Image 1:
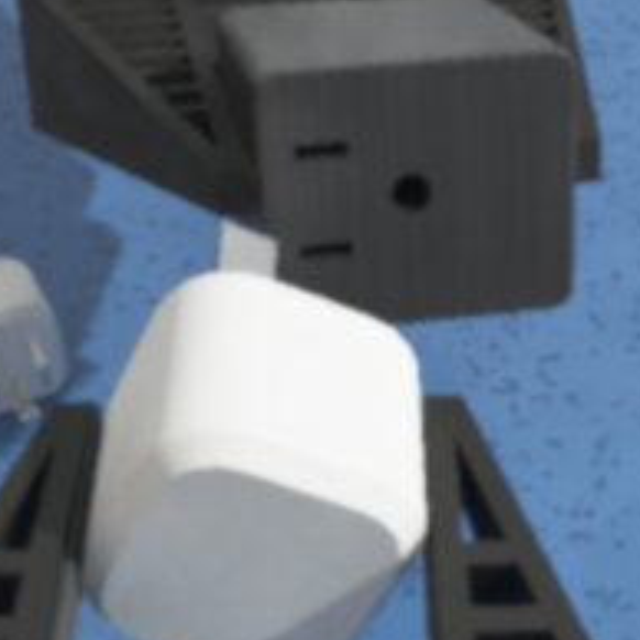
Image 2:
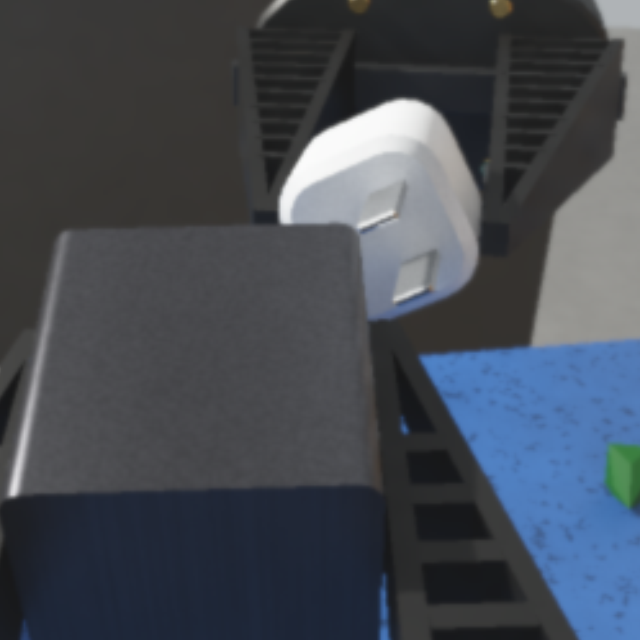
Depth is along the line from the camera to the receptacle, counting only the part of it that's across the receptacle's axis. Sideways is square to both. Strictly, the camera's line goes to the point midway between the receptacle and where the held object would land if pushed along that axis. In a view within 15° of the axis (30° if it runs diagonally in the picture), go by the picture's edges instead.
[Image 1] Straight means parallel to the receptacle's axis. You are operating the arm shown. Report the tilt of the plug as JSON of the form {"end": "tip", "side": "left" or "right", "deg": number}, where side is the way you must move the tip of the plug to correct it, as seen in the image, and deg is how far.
{"end": "tip", "side": "left", "deg": 16}
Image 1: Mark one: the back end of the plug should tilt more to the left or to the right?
right
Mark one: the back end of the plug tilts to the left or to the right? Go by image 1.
left
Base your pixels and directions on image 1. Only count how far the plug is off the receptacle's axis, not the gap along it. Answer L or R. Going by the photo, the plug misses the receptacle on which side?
L
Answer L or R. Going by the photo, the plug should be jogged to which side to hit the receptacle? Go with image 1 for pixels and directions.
R
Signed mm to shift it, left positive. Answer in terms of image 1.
-15.6 mm
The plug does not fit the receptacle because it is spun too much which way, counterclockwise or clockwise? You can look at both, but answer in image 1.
clockwise
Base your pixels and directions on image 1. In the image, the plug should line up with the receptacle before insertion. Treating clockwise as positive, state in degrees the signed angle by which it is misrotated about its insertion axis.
+27°
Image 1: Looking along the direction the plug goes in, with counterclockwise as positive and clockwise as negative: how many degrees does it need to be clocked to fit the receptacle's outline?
27°
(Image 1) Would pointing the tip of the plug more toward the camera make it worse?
Yes
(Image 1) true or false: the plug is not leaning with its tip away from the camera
true
